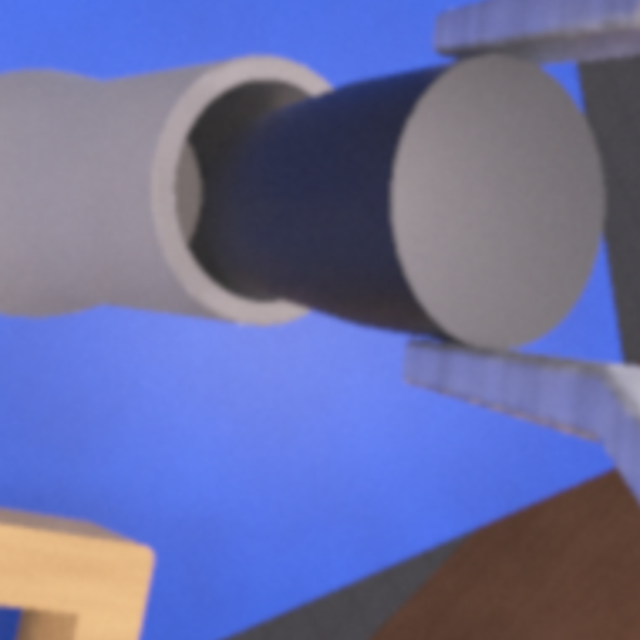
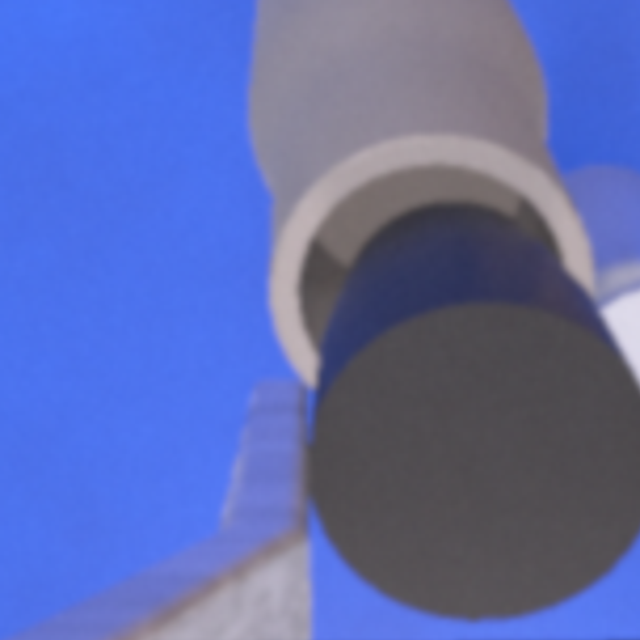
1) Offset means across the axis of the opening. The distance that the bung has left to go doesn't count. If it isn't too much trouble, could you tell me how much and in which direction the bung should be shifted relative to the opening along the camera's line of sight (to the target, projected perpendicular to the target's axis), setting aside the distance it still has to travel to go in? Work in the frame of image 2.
1 mm toward the camera

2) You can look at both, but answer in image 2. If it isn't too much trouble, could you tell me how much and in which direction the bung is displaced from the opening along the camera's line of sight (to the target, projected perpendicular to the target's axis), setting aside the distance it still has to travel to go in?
1 mm away from the camera

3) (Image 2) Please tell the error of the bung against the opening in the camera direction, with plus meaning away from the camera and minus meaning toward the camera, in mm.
+1 mm

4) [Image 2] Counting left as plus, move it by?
1 mm

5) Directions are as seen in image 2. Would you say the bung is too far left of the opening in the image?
No
